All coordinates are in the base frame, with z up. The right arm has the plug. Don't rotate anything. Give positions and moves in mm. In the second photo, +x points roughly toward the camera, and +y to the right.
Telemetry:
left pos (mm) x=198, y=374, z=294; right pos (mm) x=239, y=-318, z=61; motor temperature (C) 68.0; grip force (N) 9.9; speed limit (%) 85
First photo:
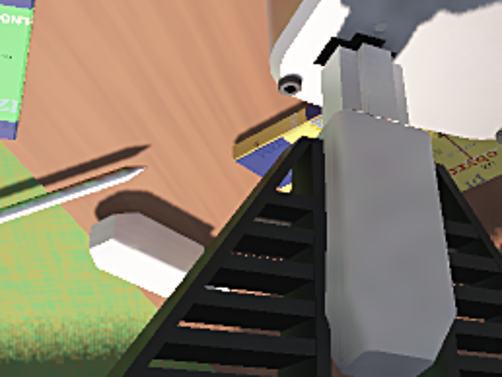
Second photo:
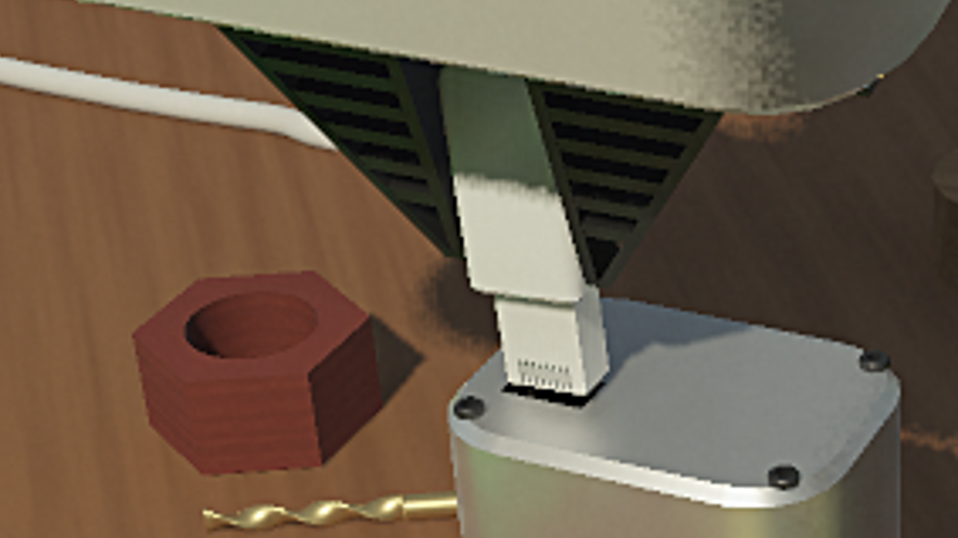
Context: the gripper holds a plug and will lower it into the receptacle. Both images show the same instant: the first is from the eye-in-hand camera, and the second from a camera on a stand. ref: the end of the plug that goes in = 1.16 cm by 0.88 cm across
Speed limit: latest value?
85%
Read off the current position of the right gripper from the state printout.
x=239, y=-318, z=61
